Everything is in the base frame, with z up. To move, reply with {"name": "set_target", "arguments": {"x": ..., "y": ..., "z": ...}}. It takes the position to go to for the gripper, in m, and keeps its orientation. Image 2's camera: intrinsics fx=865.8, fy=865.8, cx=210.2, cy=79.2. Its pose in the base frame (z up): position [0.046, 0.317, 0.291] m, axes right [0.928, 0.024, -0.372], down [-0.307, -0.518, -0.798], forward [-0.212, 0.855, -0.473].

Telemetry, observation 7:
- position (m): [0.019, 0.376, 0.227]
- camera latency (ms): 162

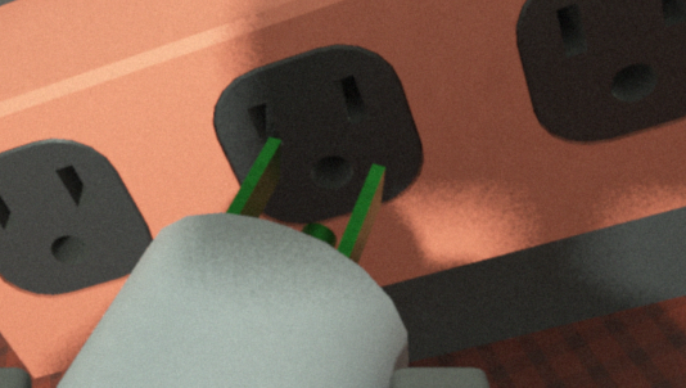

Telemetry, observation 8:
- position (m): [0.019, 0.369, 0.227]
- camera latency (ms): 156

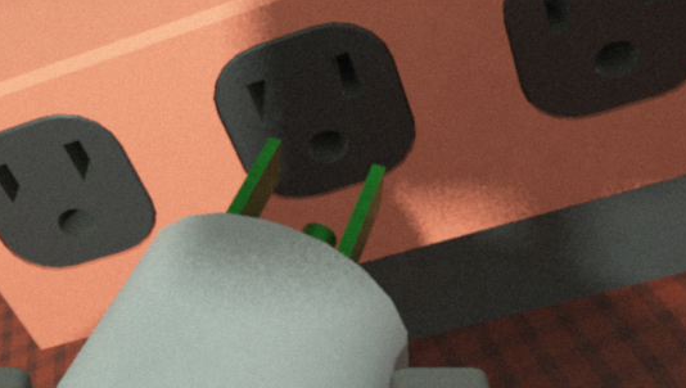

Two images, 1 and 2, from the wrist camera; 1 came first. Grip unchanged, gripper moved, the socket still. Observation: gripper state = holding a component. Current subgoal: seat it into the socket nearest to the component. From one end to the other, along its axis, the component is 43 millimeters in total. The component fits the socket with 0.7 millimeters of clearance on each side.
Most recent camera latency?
156 ms

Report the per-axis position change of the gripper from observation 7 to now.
[0.000, -0.007, 0.000]
